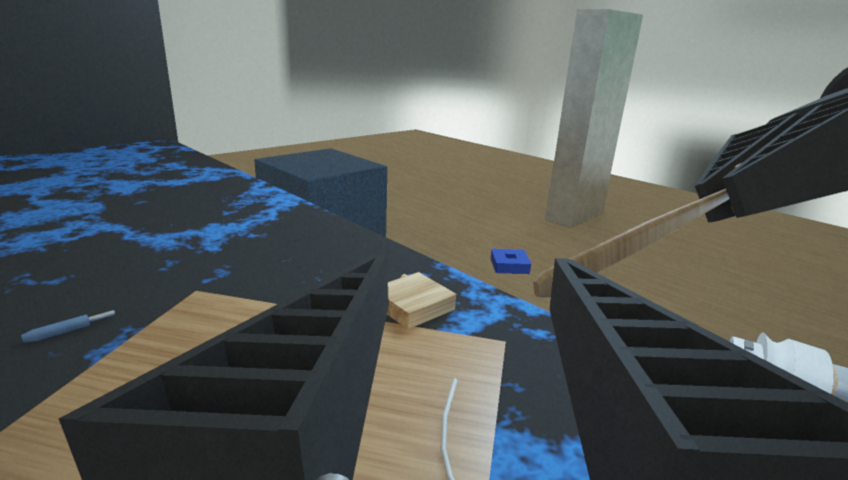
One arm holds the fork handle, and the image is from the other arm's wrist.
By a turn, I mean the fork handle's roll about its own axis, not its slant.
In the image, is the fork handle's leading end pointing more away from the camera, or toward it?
Toward
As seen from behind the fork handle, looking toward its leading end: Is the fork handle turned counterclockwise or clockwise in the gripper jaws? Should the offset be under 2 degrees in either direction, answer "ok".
Counterclockwise
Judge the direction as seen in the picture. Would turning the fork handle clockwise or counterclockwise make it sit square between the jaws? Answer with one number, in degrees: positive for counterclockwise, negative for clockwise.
23
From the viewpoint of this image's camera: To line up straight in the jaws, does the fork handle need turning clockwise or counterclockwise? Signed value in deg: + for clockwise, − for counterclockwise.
-23
